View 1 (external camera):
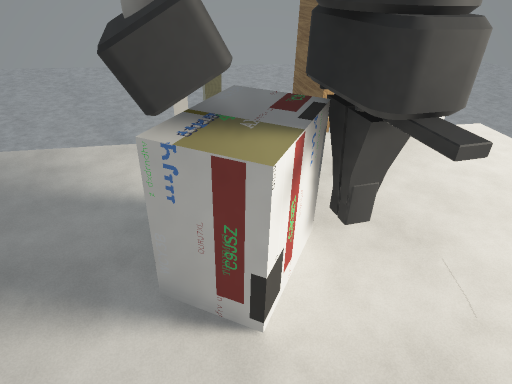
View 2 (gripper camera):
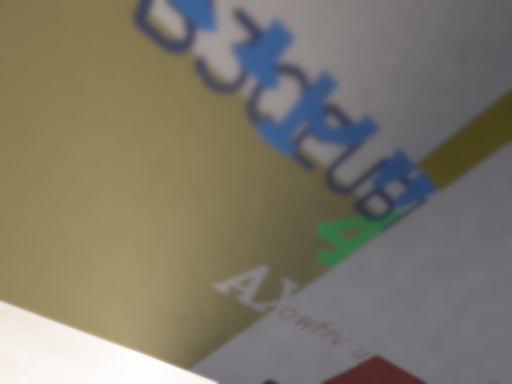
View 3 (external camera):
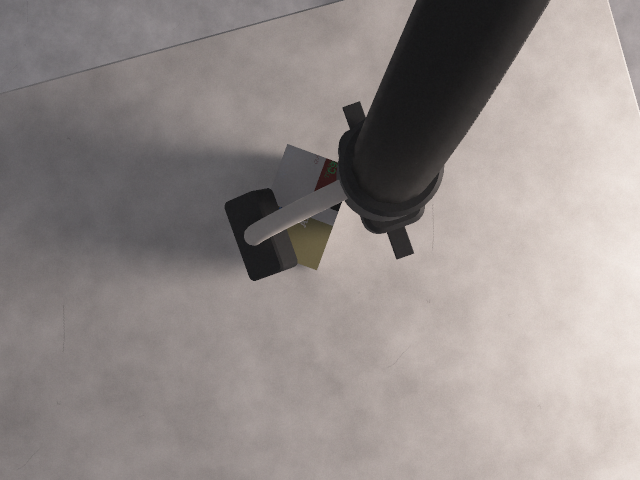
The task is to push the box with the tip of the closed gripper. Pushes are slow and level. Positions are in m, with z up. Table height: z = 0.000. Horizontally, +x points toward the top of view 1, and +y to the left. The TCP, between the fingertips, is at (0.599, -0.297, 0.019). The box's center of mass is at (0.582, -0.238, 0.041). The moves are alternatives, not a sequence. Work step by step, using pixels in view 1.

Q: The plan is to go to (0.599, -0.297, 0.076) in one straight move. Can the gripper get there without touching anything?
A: Path of the gripper's tip: (349, 214) to (368, 119)
Height above the table: 0.019 m to 0.076 m
Nothing is in the way.
Answer: Yes

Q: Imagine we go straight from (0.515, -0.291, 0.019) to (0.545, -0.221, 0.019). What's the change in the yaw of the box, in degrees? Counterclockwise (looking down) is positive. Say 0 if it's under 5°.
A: Center of mass: (246, 194)
Path: (385, 343) to (205, 280)
Looking along the push, its line passes 0.041 m left of the center of mass.
Pushing on the left turns it clockwise.
Answer: -43

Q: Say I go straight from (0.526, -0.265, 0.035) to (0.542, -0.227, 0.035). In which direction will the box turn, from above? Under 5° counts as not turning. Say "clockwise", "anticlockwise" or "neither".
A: Center of mass: (246, 194)
Path: (314, 290) to (216, 258)
Looking along the push, its line passes 0.041 m left of the center of mass.
Pushing on the left turns it clockwise.
Answer: clockwise

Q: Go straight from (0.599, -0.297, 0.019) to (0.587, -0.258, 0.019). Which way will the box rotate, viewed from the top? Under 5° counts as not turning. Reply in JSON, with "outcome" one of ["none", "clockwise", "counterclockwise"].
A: Center of mass: (246, 194)
Path: (349, 214) to (282, 224)
Looking along the push, its line passes 0.001 m left of the center of mass.
The fingertip meets that side 40° from head-on, so it slides along it, and the force ends up right of the center of mass.
That turns it counterclockwise.
Answer: {"outcome": "counterclockwise"}

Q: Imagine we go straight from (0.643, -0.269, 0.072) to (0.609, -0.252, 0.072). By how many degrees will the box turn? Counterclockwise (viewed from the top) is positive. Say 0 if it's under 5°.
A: Center of mass: (246, 194)
Path: (301, 98) to (276, 117)
The line of the push goes through the center of mass.
That leaves almost no lever to turn it.
Answer: 0
